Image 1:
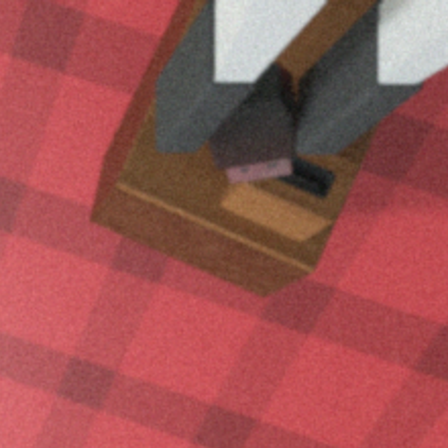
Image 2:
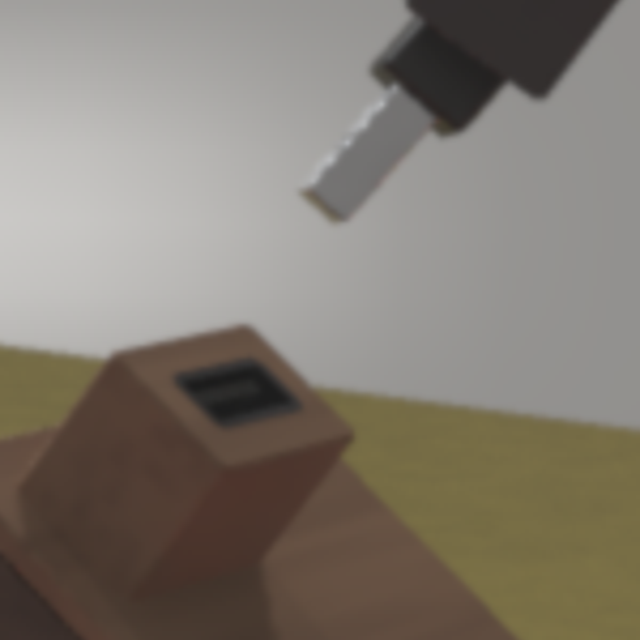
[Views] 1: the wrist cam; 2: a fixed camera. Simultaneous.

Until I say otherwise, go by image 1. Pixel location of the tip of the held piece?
(260, 169)
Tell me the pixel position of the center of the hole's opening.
(302, 174)
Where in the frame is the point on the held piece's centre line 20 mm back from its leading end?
(251, 124)
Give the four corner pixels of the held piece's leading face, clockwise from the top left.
(230, 163), (291, 153), (291, 174), (230, 183)
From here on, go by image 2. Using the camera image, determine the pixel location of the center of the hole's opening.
(238, 392)
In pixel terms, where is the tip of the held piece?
(320, 207)
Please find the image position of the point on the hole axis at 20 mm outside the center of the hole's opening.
(368, 217)
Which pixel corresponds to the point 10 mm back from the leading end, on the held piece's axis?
(396, 120)
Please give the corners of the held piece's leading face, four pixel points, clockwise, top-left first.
(295, 190), (306, 189), (345, 224), (333, 225)
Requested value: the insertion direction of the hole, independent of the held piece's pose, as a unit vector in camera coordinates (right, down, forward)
[-0.56, 0.73, 0.40]
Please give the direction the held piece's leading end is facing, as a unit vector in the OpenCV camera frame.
[-0.66, 0.75, -0.06]
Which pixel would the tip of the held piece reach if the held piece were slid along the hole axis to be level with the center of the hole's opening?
(245, 309)
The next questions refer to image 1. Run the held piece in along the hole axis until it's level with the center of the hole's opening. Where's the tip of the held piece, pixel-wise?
(238, 187)
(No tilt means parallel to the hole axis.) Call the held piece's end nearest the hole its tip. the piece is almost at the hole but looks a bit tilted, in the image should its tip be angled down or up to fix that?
its tip should be angled up.
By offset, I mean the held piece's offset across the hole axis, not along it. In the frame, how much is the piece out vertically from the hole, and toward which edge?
3 mm, toward the bottom edge
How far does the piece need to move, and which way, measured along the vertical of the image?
3 mm toward the top
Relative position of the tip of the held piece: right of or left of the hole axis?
Left
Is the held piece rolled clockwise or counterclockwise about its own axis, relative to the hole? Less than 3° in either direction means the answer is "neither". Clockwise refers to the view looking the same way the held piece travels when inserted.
Counterclockwise
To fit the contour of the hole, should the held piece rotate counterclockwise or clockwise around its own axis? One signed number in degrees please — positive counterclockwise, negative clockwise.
-23
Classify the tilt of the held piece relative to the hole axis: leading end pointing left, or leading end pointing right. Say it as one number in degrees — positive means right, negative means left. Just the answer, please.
26
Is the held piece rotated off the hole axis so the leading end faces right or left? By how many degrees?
26° right
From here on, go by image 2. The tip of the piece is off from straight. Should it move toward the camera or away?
away
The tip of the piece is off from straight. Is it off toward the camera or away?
toward
